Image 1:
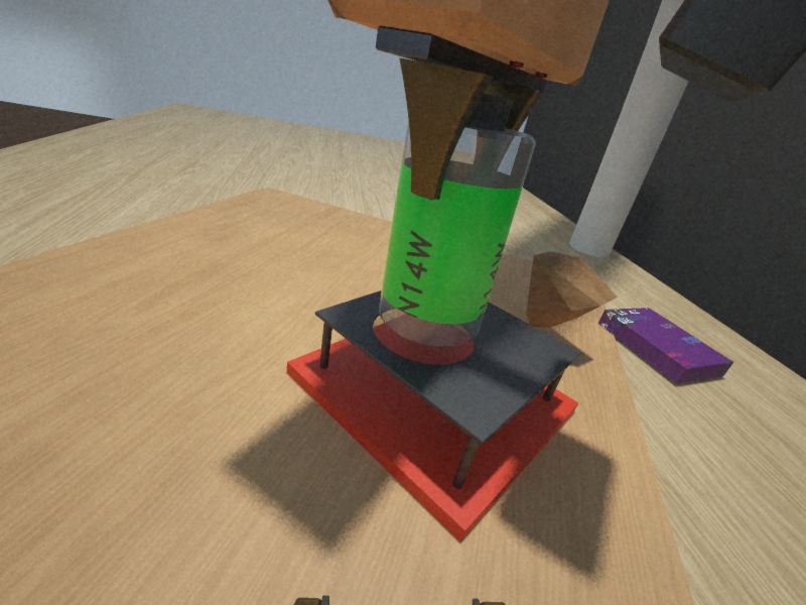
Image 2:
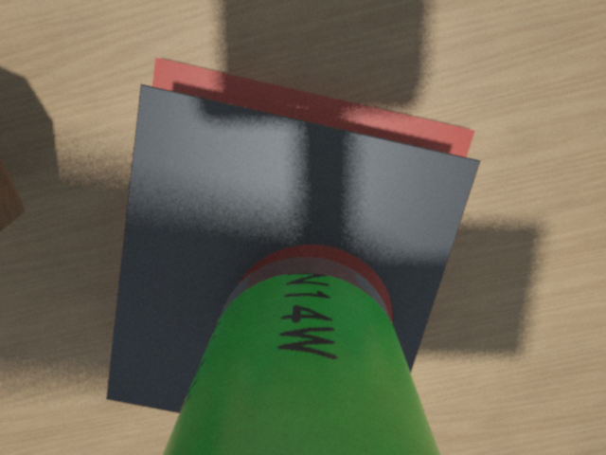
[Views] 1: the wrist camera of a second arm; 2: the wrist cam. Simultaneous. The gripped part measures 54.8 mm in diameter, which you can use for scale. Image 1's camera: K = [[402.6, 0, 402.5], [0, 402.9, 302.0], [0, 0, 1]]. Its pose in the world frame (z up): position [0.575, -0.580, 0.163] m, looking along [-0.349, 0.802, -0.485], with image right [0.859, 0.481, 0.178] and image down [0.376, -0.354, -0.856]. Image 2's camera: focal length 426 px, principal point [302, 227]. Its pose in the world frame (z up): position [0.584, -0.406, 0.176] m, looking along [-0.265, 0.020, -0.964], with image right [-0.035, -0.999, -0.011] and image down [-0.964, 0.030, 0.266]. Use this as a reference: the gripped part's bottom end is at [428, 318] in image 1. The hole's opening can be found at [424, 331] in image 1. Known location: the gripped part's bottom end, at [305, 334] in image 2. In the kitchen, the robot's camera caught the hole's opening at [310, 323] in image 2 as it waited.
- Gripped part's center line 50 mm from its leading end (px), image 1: [448, 230]
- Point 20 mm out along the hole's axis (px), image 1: [432, 299]
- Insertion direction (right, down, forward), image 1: [-0.18, 0.86, 0.48]
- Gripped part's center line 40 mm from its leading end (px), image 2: [303, 424]
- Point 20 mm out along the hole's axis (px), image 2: [311, 356]
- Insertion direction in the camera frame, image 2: [0.01, -0.27, 0.96]
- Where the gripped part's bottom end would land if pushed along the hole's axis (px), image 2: [305, 323]
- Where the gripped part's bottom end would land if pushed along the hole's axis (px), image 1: [425, 330]
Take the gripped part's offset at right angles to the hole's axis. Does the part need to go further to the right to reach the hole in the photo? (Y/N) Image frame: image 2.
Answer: Y
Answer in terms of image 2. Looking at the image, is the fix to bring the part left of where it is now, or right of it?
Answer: The fix is to bring it right.
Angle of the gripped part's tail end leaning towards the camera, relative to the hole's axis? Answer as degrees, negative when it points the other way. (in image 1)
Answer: -1
